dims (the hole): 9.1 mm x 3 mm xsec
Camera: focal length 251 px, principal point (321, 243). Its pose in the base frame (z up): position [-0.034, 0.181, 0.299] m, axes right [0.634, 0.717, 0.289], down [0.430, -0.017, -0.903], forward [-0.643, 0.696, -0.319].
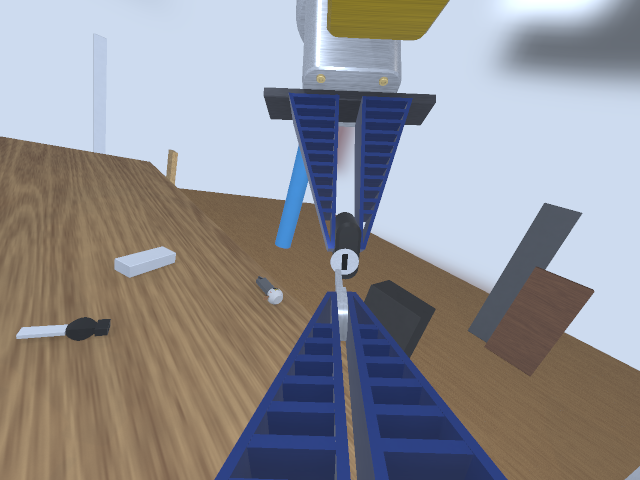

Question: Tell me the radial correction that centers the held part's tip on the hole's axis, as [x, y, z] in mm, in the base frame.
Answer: [2.1, 2.4, 3.6]
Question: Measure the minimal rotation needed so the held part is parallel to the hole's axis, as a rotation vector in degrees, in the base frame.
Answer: [-2, -2, 1]
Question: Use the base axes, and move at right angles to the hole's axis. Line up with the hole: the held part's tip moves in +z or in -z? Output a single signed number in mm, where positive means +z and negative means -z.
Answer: 4
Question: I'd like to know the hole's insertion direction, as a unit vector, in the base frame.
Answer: [-0.75, 0.66, 0.00]
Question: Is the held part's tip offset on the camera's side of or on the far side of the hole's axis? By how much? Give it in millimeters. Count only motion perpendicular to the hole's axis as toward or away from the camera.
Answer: far side, 2 mm
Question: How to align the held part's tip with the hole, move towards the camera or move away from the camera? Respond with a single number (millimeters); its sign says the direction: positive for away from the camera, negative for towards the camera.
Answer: -2
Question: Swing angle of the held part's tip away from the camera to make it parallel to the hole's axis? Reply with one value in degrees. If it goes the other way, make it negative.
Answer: 2
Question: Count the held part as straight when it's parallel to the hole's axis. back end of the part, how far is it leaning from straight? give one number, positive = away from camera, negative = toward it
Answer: +2°
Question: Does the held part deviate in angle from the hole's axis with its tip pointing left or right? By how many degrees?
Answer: right, 2°
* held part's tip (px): (337, 274)
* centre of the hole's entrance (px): (344, 261)
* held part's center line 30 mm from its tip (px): (340, 312)
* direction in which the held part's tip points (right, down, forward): [0.02, -0.37, 0.93]
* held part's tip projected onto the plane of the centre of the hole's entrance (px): (336, 266)
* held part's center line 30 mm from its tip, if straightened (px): (342, 310)
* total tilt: 3°
